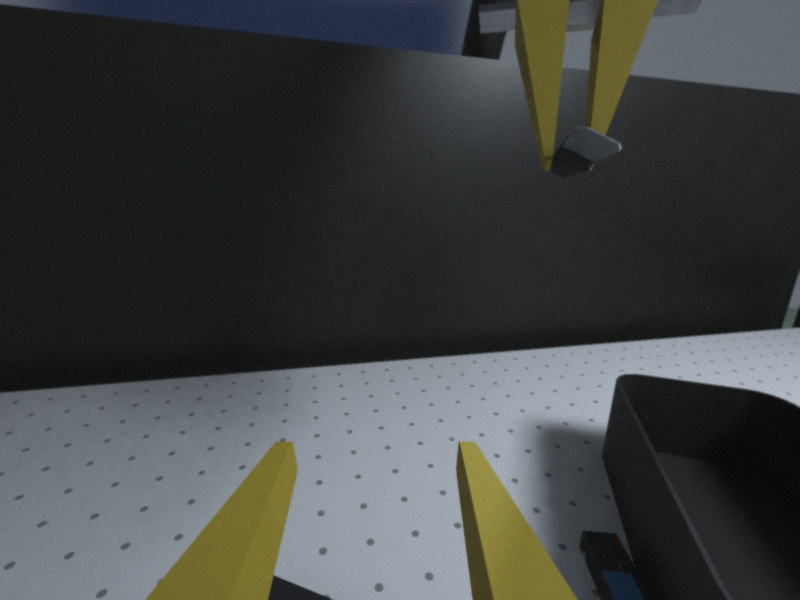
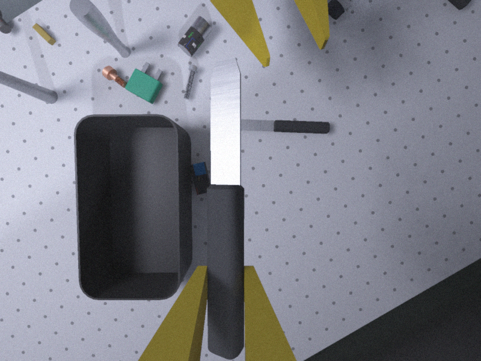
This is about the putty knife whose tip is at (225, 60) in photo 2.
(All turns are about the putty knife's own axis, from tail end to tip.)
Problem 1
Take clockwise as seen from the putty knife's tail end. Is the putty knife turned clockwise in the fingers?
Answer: No
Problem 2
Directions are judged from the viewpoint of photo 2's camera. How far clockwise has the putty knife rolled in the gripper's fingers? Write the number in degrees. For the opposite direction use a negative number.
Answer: -26
